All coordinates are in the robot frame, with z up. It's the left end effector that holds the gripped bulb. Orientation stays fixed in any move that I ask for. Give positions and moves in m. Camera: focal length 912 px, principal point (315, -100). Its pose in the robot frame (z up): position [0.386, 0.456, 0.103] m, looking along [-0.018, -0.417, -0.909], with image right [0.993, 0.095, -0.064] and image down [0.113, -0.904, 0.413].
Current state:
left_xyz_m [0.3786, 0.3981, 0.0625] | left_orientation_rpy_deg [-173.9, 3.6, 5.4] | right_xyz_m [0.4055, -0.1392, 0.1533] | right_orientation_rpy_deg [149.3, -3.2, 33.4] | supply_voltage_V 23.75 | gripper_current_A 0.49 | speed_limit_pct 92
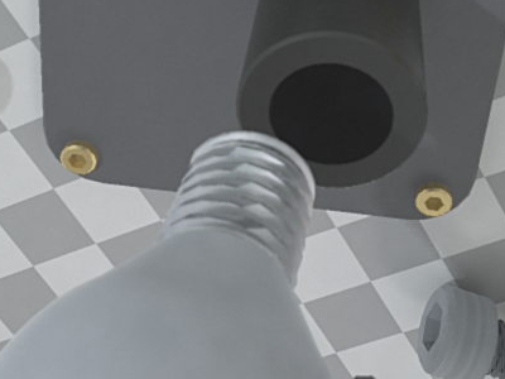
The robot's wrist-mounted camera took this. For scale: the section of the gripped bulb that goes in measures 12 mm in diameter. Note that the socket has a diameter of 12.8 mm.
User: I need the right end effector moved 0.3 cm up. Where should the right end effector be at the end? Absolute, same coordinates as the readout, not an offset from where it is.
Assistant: [0.4055, -0.1392, 0.1563]
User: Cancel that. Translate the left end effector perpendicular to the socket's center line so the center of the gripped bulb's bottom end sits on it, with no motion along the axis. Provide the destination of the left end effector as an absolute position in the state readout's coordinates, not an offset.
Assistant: [0.3852, 0.3969, 0.0625]
